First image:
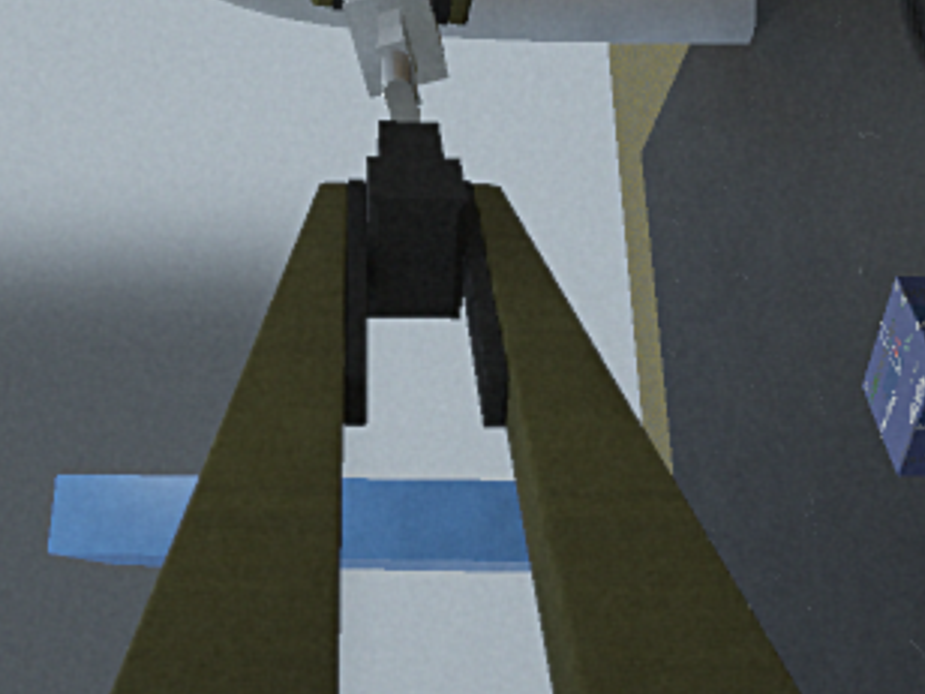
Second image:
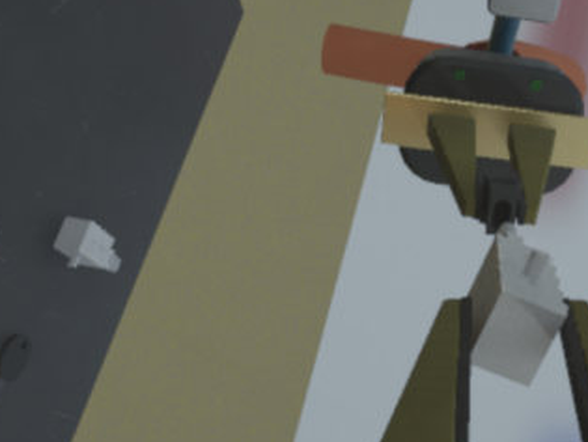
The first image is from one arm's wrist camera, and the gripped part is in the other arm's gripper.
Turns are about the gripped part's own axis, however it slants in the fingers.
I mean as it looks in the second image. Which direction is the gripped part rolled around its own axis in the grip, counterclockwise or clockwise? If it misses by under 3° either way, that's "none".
Clockwise
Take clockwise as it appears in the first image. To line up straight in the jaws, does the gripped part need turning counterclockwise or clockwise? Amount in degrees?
Clockwise, 24°
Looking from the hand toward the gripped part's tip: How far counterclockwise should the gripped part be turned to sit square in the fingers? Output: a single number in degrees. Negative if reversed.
+24
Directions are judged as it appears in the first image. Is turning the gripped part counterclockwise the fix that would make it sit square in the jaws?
No
